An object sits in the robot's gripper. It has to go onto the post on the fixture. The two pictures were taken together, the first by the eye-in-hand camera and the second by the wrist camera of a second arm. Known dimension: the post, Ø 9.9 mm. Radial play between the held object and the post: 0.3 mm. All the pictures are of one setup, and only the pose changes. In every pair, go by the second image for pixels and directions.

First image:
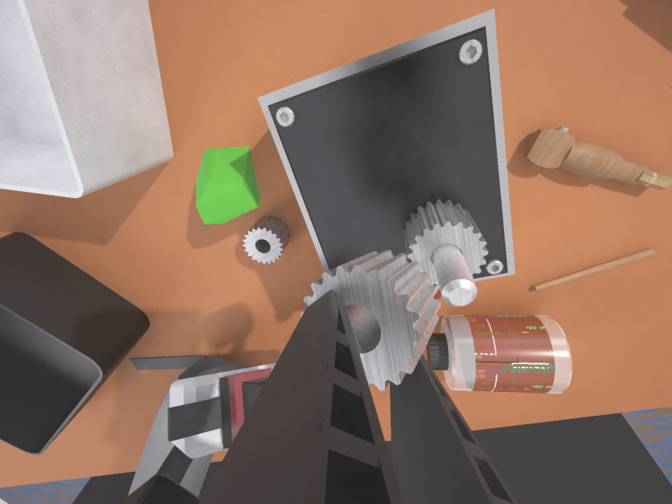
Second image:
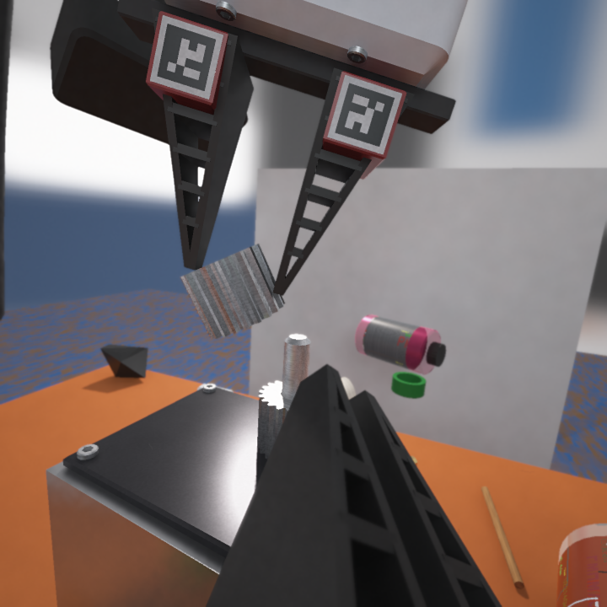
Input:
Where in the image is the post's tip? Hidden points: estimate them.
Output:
(298, 336)

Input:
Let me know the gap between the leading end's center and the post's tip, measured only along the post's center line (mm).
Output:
9 mm

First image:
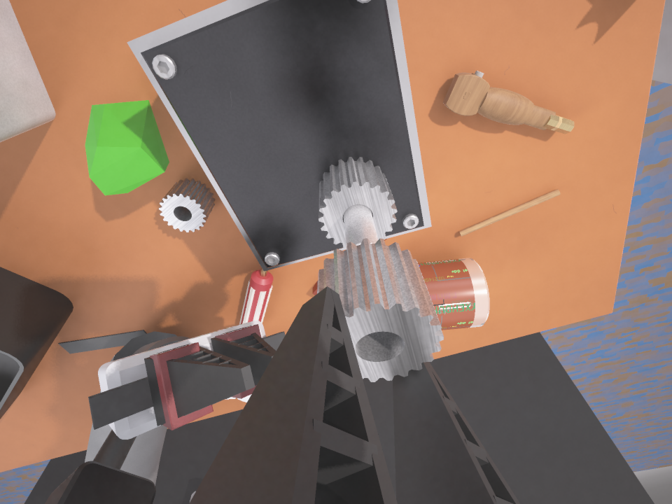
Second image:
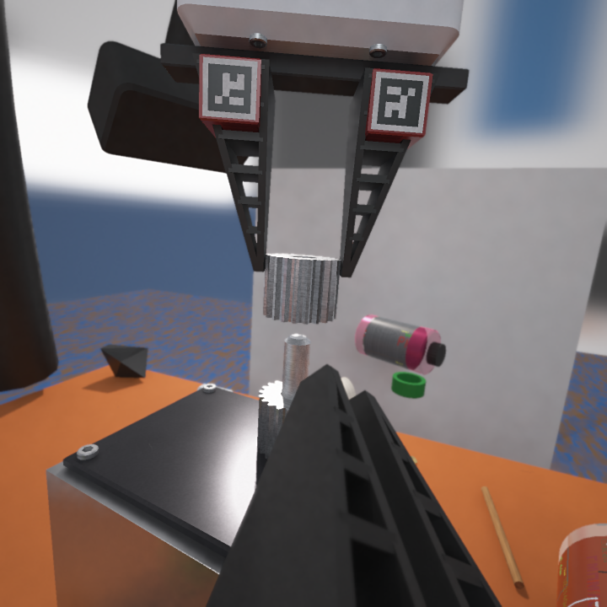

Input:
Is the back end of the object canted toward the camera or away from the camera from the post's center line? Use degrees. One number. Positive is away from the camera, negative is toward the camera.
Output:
0

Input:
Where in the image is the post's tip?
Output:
(298, 336)

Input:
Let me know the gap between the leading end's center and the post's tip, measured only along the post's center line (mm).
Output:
8 mm

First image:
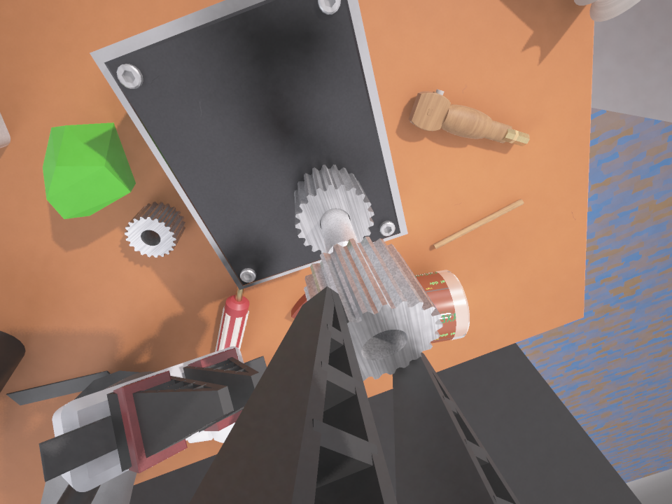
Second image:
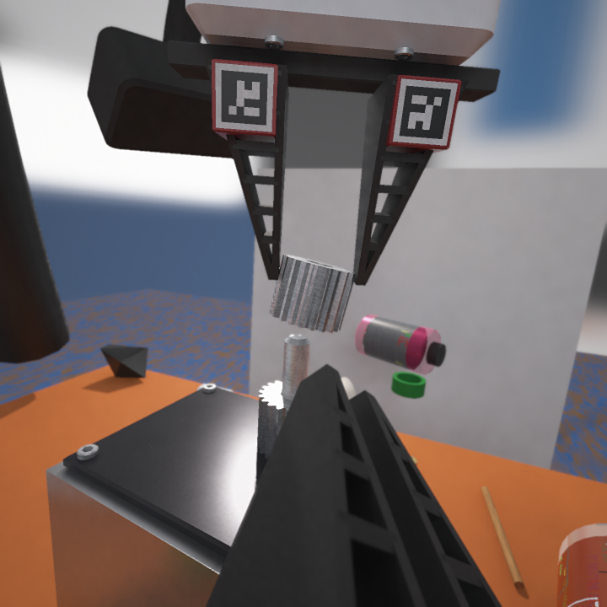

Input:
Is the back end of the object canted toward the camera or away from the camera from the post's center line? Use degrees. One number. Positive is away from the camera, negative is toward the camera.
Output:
1

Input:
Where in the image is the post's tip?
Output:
(298, 336)

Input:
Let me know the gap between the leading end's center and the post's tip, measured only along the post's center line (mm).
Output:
7 mm

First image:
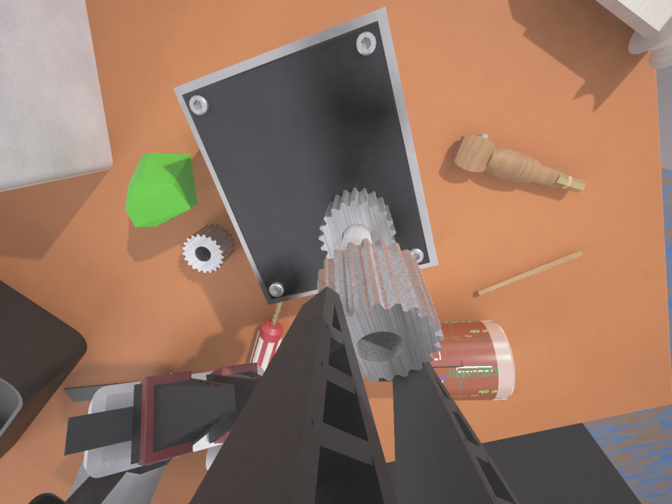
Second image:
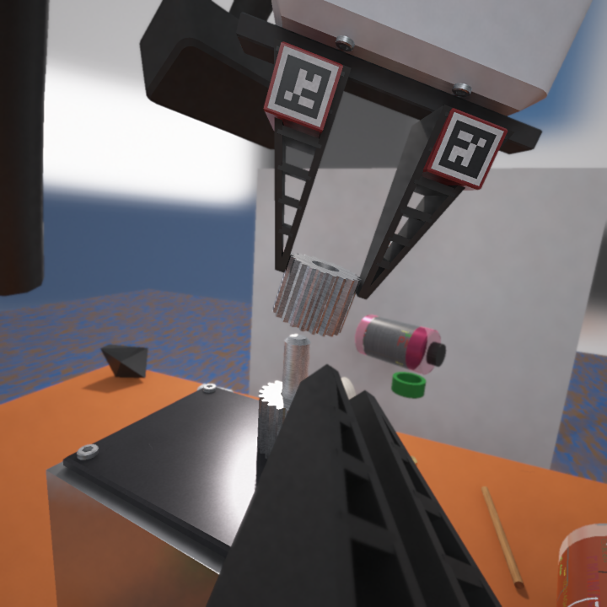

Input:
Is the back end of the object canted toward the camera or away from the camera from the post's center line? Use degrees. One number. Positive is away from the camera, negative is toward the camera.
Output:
-6

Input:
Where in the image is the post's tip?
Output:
(298, 336)

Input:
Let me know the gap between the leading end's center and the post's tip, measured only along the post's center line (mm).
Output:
6 mm
